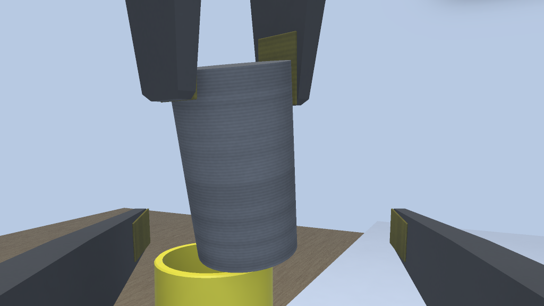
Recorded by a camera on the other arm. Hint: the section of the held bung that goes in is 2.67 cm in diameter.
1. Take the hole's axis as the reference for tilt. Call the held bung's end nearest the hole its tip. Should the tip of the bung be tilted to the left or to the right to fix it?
The tip should be tilted to the left.
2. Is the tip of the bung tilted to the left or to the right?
The tip is tilted to the right.
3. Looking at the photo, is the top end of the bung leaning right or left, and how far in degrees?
Left, 5.5°
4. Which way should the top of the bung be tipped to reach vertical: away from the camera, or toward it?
away
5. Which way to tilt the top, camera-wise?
Away from the camera.
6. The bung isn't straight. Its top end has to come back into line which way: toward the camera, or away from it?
away
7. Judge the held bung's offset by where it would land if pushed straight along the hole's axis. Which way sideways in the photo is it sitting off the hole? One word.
right
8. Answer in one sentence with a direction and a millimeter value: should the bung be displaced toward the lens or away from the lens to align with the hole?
It should be displaced 7.0 mm away from the lens.
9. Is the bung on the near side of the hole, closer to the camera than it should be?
Yes
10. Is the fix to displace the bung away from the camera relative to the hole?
Yes
